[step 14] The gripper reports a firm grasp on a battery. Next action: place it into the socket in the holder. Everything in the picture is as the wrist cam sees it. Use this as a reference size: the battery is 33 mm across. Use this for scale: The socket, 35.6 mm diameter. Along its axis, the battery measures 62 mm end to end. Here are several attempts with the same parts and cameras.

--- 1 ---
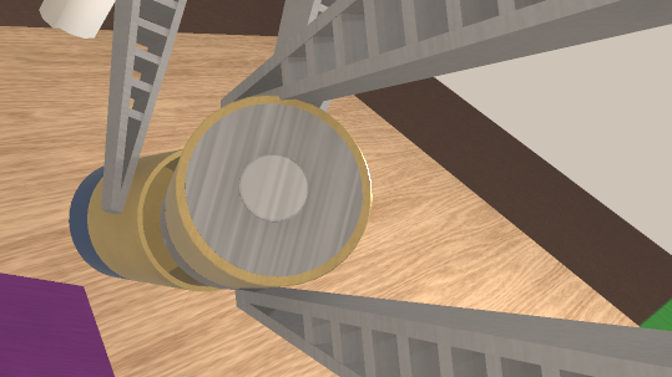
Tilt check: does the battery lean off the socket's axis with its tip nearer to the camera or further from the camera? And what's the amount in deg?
Further, 21°
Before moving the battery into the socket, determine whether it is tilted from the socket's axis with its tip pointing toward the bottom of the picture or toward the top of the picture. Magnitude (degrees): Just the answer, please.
Down, 5°
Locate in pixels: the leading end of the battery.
(228, 220)
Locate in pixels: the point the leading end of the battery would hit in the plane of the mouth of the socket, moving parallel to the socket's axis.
(194, 220)

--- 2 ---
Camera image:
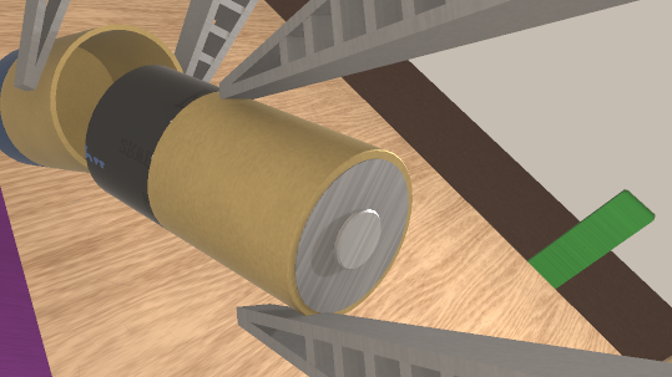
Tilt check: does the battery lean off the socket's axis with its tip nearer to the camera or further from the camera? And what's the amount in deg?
Nearer, 12°
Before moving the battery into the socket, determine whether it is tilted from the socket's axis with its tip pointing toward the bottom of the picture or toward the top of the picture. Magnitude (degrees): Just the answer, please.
Up, 18°
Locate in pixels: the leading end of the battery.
(141, 131)
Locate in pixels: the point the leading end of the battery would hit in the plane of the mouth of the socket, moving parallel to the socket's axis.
(119, 131)

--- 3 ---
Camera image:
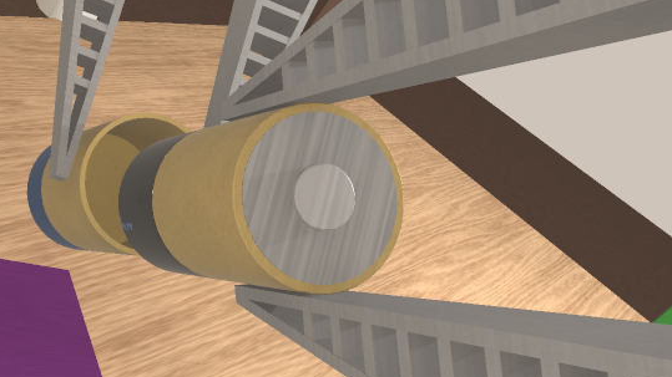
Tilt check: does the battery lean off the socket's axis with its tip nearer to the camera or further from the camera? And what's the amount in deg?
Further, 1°
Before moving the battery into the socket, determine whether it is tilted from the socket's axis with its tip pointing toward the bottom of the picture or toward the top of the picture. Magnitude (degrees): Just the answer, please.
0°
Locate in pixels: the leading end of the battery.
(182, 204)
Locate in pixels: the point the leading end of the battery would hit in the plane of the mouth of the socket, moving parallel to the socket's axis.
(151, 205)
